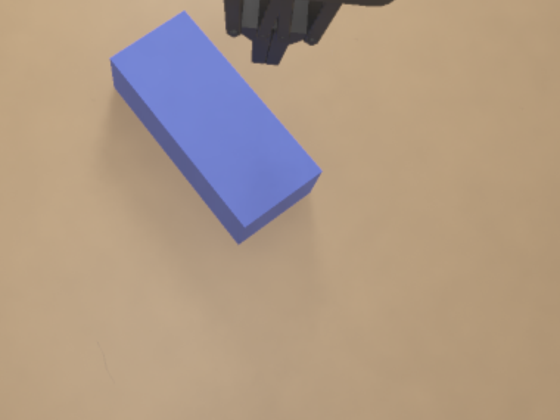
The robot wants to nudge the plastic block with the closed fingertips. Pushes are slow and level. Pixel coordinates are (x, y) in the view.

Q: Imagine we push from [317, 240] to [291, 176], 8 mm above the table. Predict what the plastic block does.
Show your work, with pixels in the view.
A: In the view, it goes mostly up.
The center of mass is at [211, 126]. Projected to the push's height, it's at [210, 133].
The push's line passes right of the center of mass.
Pushing up, right of the center of mass, turns it counterclockwise.
Answer: It slides, and turns counterclockwise by about 10° (seen from above).
